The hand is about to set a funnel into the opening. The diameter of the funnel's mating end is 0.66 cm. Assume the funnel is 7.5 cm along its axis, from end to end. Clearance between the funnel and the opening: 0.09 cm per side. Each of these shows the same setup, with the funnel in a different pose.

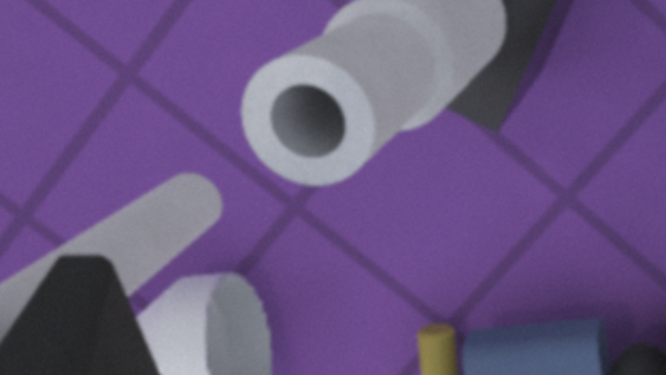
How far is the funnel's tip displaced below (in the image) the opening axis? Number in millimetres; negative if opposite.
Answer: 1.2
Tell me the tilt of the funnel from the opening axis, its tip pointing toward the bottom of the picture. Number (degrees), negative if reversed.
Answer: 0
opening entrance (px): [308, 121]
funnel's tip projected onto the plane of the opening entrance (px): [289, 132]

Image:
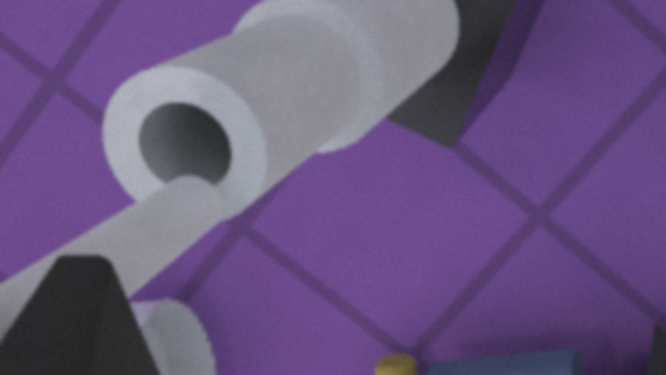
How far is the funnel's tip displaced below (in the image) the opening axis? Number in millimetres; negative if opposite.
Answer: 4.9
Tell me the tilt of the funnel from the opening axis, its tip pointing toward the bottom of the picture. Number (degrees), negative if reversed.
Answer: 0
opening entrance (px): [185, 147]
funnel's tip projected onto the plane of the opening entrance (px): [199, 199]

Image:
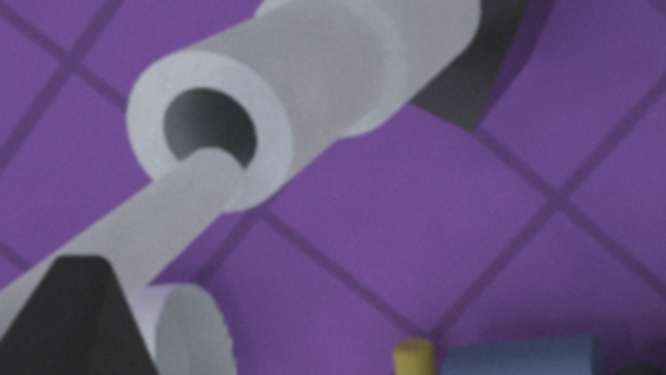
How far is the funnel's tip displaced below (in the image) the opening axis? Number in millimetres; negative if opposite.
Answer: 3.7
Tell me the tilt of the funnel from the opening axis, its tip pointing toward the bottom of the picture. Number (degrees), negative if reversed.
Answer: -4
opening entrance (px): [210, 133]
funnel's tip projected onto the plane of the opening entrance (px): [217, 174]

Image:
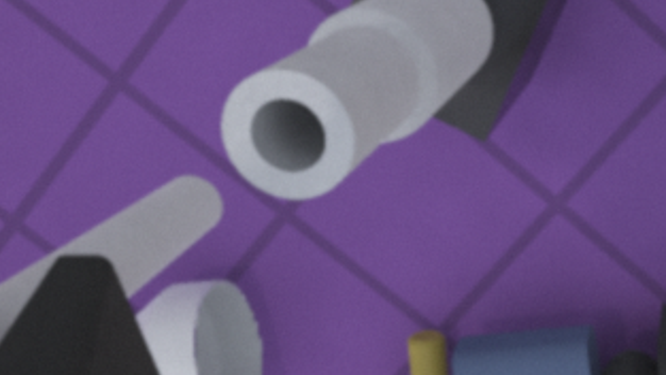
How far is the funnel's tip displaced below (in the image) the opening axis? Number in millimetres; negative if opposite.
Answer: 0.0
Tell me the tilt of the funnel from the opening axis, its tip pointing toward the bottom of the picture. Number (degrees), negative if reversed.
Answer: 0
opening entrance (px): [288, 135]
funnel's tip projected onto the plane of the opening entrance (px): [288, 135]

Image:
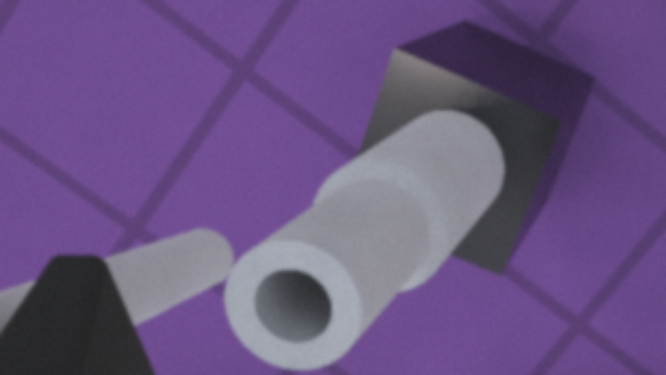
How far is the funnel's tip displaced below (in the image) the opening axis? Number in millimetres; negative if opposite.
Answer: -9.8
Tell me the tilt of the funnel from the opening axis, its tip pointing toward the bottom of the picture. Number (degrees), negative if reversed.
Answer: 5
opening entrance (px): [293, 306]
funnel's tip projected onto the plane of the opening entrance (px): [265, 217]

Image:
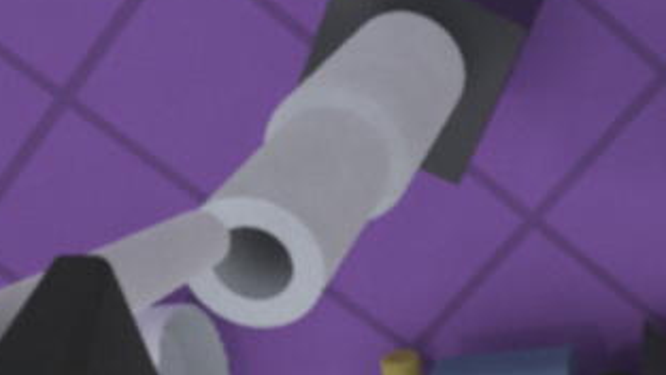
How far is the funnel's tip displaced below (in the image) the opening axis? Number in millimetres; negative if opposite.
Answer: -7.4
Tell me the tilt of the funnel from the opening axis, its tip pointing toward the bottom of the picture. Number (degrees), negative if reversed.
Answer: 10
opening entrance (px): [252, 263]
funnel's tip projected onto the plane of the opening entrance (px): [241, 195]

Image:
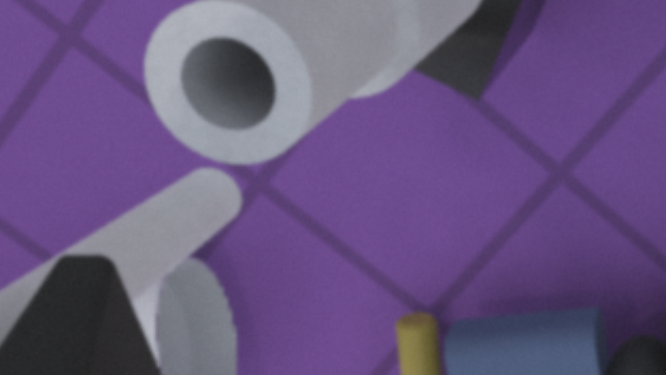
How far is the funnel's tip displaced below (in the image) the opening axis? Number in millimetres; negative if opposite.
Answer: 9.8
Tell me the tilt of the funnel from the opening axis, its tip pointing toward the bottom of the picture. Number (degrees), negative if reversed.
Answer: 0
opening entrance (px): [228, 84]
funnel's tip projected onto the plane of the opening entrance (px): [219, 190]

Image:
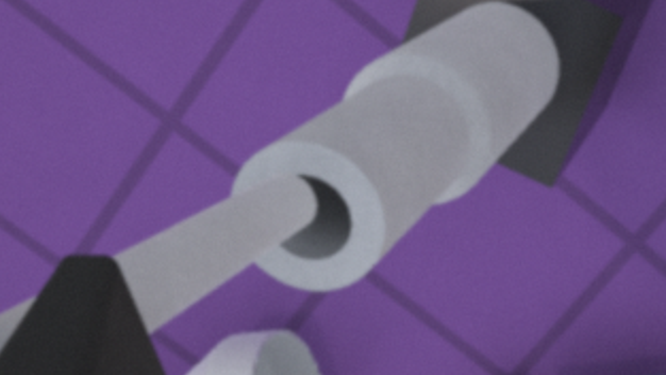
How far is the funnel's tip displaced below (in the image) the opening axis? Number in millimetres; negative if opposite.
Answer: -2.5
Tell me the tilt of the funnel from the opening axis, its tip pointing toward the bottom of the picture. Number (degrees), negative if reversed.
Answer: 0
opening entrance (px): [307, 218]
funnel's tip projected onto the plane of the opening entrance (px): [301, 192]
